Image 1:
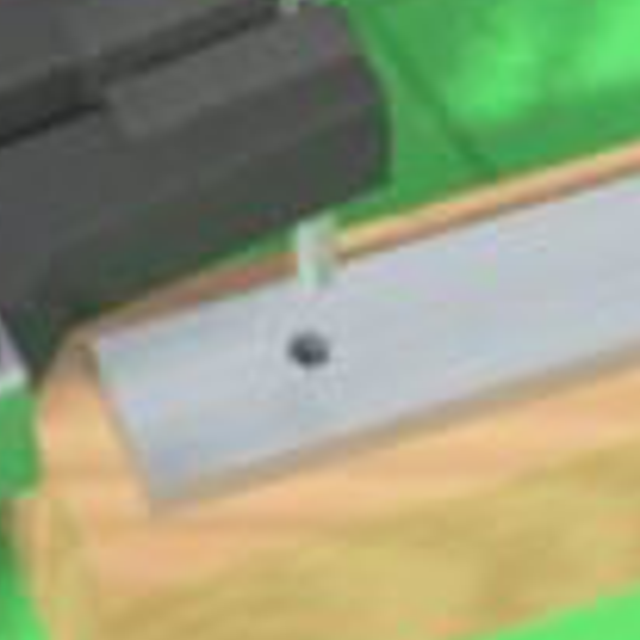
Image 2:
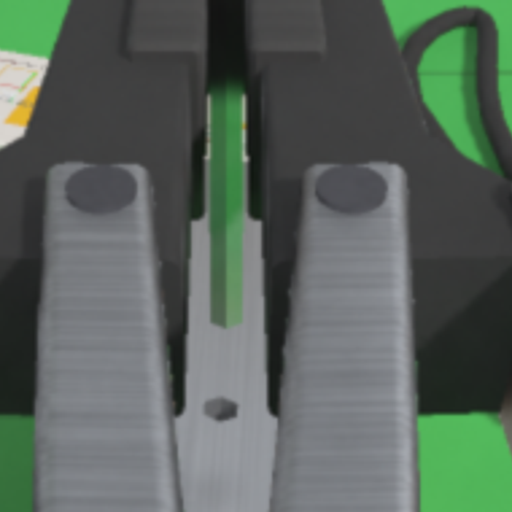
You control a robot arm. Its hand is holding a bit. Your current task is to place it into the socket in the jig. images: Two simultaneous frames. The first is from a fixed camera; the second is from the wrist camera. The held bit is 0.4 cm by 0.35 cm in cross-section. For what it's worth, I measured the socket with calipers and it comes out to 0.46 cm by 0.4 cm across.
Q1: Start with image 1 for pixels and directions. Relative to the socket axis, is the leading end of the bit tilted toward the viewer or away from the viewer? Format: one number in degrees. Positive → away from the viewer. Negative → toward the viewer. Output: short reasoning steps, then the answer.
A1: If it were straight, the bit would be seen about 32° from end-on
It's seen about 33° from end-on
Its upper end leans 33 - 32 = 1° away from the viewer, so its leading end points toward the viewer
Answer: -1

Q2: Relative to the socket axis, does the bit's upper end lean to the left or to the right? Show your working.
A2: Leading end at (318, 275)
30 mm back along its center line: (307, 96)
If it were straight, that would be at (339, 101)
The difference has a component of 32.2 px to the left
At about 11.08 px/mm, that's 32.2 / 11.08 = 2.9 mm
Its upper end leans asin(2.9 / 30) = 6° that way, so its leading end points to the right
Answer: left
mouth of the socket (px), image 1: (309, 349)
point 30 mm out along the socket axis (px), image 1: (329, 184)
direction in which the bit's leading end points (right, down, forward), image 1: [0.03, 0.55, 0.84]
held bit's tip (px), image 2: (226, 318)
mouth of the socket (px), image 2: (220, 409)
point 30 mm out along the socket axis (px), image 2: (235, 195)
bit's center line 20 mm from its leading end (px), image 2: (226, 173)
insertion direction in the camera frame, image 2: [-0.05, 0.90, 0.42]
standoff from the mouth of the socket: 13.7 mm
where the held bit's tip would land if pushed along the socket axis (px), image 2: (219, 409)
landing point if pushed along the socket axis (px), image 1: (309, 349)
